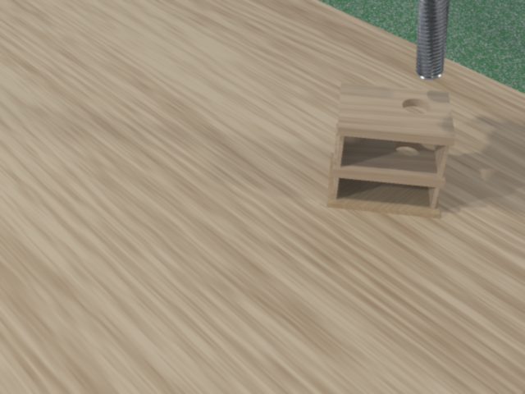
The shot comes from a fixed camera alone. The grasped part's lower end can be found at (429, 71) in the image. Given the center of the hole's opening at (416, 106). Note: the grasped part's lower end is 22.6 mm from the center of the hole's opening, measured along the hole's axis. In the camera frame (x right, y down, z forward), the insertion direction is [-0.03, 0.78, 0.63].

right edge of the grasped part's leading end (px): (442, 72)
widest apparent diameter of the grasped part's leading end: 26 px
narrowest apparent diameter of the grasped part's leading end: 17 px
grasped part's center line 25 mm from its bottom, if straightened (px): (435, 39)
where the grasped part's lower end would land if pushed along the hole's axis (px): (423, 98)
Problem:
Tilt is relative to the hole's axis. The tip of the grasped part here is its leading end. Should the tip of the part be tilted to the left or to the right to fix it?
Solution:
The tip should be tilted to the left.
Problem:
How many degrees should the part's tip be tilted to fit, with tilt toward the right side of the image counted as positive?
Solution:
-6°
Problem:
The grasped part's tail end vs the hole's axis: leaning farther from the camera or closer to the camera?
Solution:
closer
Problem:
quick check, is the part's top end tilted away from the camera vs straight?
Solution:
no
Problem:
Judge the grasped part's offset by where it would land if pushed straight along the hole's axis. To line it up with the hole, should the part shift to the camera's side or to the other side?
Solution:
the camera's side
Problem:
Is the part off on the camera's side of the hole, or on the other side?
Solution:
the other side
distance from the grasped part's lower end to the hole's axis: 13 mm
